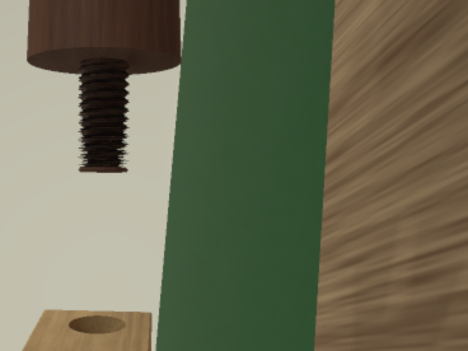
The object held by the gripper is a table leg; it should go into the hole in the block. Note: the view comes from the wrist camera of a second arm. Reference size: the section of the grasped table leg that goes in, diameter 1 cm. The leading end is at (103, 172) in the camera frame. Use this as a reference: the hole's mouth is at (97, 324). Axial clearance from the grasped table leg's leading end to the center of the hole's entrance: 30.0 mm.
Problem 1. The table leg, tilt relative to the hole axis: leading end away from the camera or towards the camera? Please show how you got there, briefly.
Leading end at (103, 172)
30 mm back along its center line: (104, 8)
If it were straight, that would be at (103, 4)
The difference has a component of 2.6 px away from the camera
At about 0.68 px/mm, that's 2.6 / 0.68 = 3.8 mm
Its rear end leans asin(3.8 / 30) = 7° that way, so its leading end points towards the camera
=> towards

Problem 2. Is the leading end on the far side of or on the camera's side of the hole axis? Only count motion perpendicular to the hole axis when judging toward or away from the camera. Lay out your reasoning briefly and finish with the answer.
Leading end at (103, 172), hole at (97, 324)
Gap along the axis ≈ 30.0 mm
Pushed straight in, it lands at (103, 319)
Its miss has a component of 4.7 px away from the camera
Scale that way ≈ 1.54 px/mm
Offset = 4.7 / 1.54 = 3.1 mm
=> far side

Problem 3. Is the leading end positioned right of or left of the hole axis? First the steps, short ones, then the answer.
Leading end at (103, 172), hole at (97, 324)
Gap along the axis ≈ 30.0 mm
Pushed straight in, it lands at (103, 319)
Its miss has a component of 5.9 px right
Scale that way ≈ 4.92 px/mm
Offset = 5.9 / 4.92 = 1.2 mm
=> right

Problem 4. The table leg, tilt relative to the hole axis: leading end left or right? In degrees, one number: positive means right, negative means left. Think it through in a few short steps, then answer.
Leading end at (103, 172)
30 mm back along its center line: (104, 8)
If it were straight, that would be at (103, 4)
The difference has a component of 1.4 px right
At about 5.44 px/mm, that's 1.4 / 5.44 = 0.3 mm
Its rear end leans asin(0.3 / 30) = 1° that way, so its leading end points left
=> -1

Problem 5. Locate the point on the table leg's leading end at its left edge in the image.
(78, 171)

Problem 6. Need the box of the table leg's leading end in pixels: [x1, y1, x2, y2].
[78, 171, 127, 172]

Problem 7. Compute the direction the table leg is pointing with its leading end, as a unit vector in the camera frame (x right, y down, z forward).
[-0.01, 0.99, 0.16]

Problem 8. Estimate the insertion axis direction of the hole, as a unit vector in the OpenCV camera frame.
[0.00, 0.96, 0.28]

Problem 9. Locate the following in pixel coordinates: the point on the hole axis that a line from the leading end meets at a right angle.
(97, 173)
